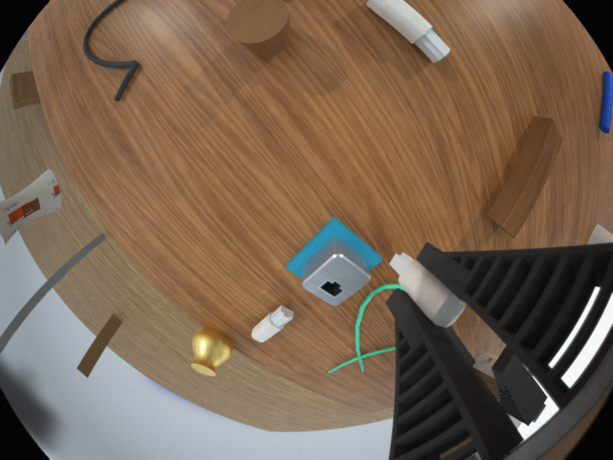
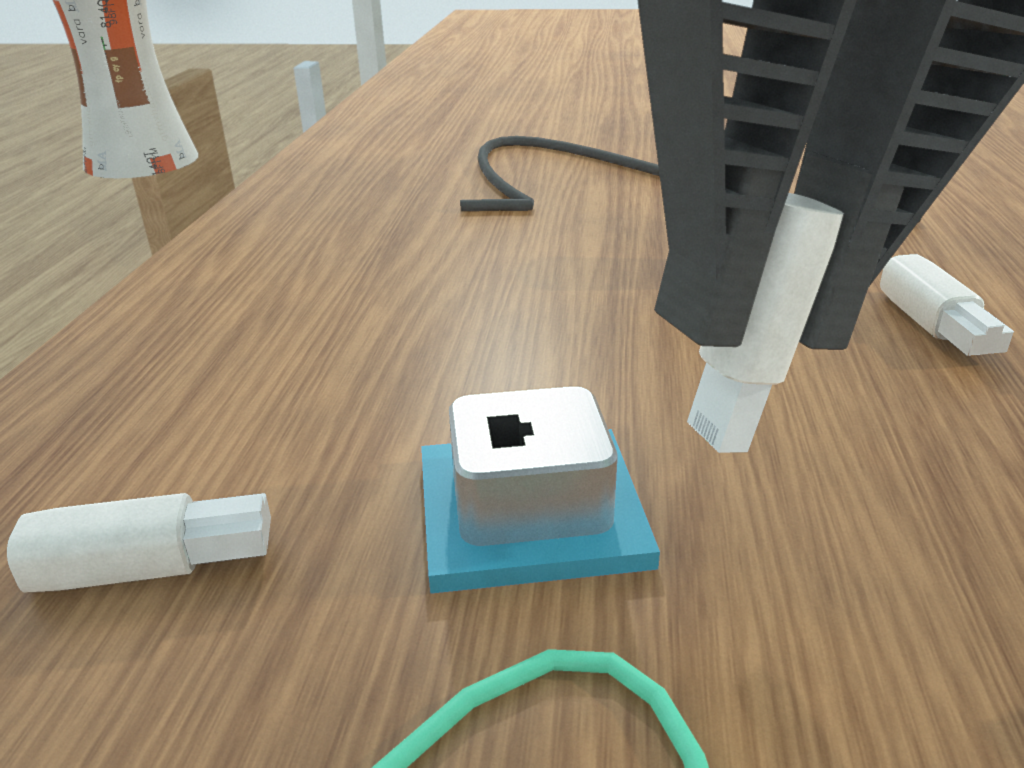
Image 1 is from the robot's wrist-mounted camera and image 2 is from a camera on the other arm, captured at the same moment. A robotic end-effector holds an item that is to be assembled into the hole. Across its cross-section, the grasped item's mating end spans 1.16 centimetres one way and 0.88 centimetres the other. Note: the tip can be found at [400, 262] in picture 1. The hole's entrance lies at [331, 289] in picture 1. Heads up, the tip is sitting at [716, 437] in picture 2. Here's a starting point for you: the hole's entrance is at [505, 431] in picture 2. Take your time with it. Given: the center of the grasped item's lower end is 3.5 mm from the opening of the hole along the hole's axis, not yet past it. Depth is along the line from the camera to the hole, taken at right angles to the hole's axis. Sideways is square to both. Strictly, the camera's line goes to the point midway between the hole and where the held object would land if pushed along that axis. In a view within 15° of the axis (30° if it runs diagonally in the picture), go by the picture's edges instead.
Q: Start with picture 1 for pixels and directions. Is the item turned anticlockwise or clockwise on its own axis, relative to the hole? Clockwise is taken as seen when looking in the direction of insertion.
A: anticlockwise
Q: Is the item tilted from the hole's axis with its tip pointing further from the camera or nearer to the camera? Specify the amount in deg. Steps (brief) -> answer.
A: Tip at [400, 262]
30 mm back along its center line: [428, 290]
If it were straight, that would be at [419, 303]
The difference has a component of 8.7 px nearer to the camera
At about 1.5 px/mm, that's 8.7 / 1.5 = 5.8 mm
Its tail end leans asin(5.8 / 30) = 11° that way, so its tip points further from the camera
So: further, 11°
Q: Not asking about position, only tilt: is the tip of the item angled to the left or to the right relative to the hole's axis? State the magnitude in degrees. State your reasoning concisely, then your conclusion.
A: Tip at [400, 262]
30 mm back along its center line: [428, 290]
If it were straight, that would be at [419, 303]
The difference has a component of 10.4 px to the right
At about 2.24 px/mm, that's 10.4 / 2.24 = 4.6 mm
Its tail end leans asin(4.6 / 30) = 9° that way, so its tip points to the left
So: left, 9°
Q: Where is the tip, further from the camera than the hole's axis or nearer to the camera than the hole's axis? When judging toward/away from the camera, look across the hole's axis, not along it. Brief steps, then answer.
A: Picture 1: tip at [400, 262], hole at [331, 289]
Picture 2: tip at [716, 437], hole at [505, 431]
Let g be the gap along the axis, d the offset away from picture 1's camera, and s the offset to the right in picture 1
s ≈ 40.8 mm
In picture 1 it looks -10.2 mm out along the axis: 0.7 g + 0.7 d - 0.17 s = -10.2
In picture 2 it looks -2.5 mm out along the axis: 0.82 g - 0.52 d - 0.24 s = -2.5
Solving: g = 3.6 mm, d = -8.3 mm
So: nearer
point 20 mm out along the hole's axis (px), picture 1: [333, 315]
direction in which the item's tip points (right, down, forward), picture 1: [-0.03, -0.25, 0.97]
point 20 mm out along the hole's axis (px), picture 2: [503, 345]
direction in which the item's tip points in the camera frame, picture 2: [-0.20, 0.89, 0.41]
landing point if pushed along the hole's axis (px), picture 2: [714, 452]
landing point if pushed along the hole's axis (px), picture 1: [398, 258]
